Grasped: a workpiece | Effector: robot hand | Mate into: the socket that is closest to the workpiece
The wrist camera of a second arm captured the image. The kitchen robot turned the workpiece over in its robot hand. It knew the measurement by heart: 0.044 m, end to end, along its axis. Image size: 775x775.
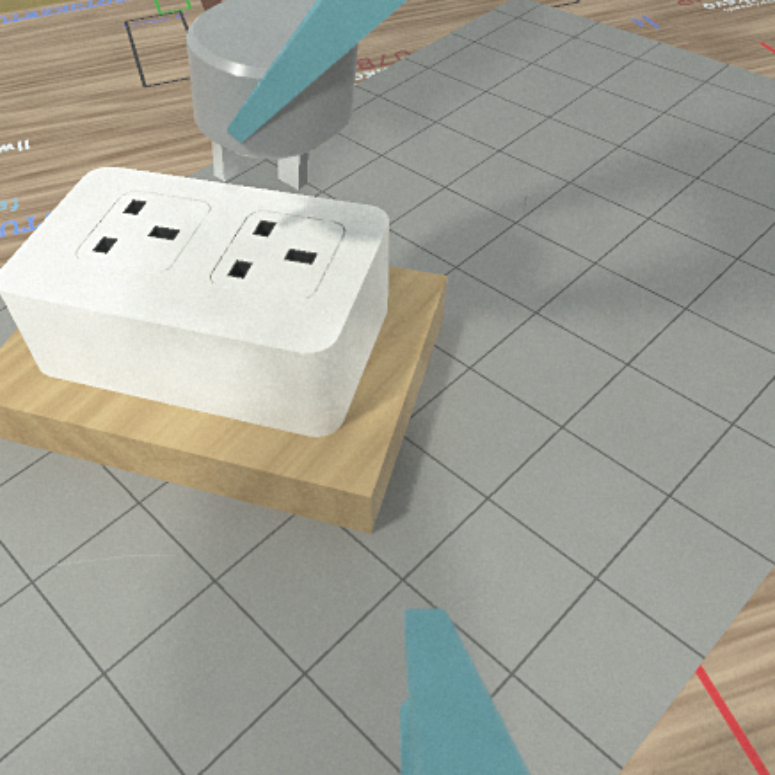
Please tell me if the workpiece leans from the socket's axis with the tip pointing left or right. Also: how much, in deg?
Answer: Left, 5.8°
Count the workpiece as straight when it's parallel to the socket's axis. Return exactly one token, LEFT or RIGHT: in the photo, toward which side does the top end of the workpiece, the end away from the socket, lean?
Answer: RIGHT
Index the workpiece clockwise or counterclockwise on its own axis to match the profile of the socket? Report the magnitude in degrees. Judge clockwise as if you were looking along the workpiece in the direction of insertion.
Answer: Counterclockwise, 21.2°
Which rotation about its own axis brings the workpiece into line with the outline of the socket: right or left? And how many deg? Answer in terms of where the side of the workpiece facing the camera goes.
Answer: Right, 21.2°
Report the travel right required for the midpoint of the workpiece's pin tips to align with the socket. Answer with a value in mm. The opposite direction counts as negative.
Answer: -2
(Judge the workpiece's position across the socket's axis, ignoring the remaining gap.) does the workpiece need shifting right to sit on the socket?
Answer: no
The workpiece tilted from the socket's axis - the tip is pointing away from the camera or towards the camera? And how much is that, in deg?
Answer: Away, 2.7°
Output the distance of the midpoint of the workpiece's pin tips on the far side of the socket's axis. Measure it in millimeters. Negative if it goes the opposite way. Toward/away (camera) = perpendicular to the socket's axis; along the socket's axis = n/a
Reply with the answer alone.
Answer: 5
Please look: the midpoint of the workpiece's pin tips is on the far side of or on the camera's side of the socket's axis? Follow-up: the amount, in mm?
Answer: Far side, 5 mm
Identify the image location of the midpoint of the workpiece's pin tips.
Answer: (274, 172)
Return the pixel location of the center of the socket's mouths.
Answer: (279, 252)
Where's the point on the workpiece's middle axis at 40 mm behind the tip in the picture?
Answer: (273, 40)
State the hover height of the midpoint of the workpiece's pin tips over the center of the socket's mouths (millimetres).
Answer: 26 mm
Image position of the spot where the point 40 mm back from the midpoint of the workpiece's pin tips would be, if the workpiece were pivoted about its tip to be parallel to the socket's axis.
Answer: (257, 38)
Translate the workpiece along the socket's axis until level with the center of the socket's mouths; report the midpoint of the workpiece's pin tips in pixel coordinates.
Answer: (282, 242)
